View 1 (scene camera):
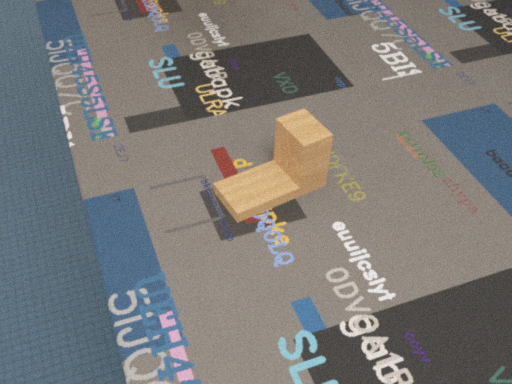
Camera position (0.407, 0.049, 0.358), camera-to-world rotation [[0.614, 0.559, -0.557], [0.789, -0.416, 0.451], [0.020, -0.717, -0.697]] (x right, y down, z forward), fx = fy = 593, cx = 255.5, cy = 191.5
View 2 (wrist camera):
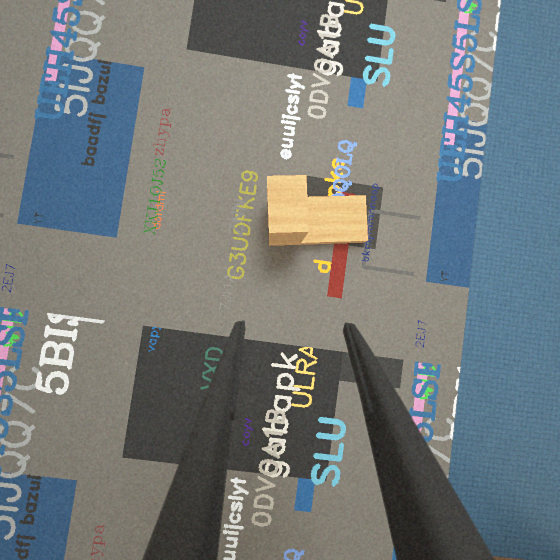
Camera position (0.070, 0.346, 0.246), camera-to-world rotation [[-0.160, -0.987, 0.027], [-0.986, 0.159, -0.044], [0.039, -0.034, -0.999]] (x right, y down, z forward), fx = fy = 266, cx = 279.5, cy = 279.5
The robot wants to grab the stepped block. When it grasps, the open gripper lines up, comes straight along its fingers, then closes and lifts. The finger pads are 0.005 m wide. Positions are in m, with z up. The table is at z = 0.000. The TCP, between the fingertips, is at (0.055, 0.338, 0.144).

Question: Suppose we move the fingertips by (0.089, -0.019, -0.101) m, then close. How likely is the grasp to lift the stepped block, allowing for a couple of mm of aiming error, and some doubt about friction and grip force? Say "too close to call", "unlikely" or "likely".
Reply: likely
